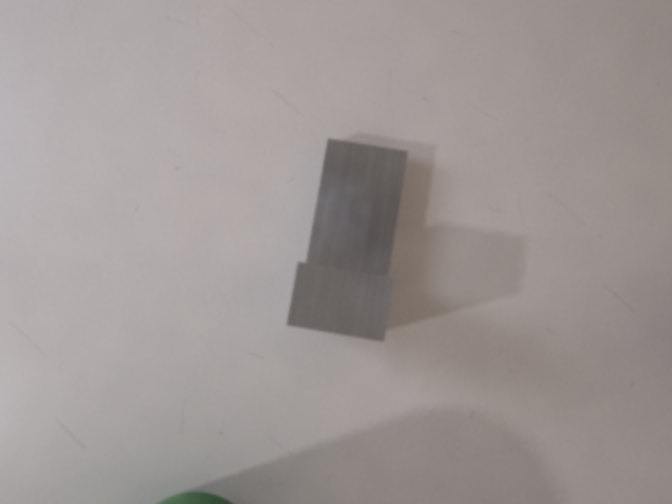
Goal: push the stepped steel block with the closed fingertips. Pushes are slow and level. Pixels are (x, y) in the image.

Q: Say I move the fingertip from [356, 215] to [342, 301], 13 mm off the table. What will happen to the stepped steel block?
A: It slides along with almost no turn.
